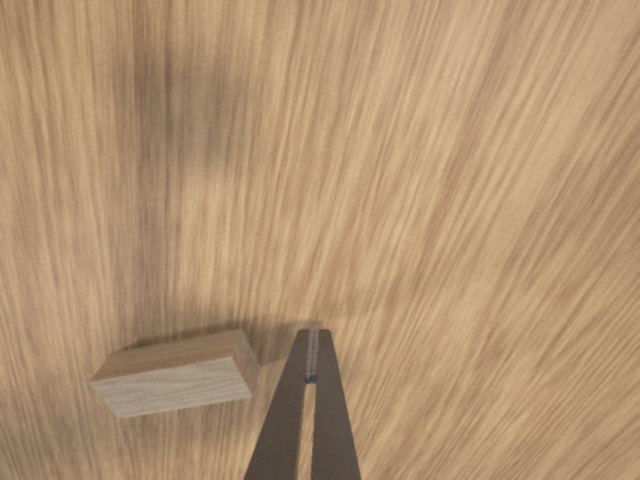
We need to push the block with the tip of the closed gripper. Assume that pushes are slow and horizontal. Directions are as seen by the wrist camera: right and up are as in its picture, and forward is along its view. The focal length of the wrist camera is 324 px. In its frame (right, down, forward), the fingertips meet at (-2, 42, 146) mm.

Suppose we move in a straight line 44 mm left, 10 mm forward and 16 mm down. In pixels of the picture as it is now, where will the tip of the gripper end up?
(222, 360)

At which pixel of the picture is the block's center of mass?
(178, 374)

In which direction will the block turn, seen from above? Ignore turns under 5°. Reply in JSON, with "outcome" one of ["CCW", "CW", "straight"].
{"outcome": "straight"}

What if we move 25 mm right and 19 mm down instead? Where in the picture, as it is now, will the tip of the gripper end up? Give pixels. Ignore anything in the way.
(371, 375)
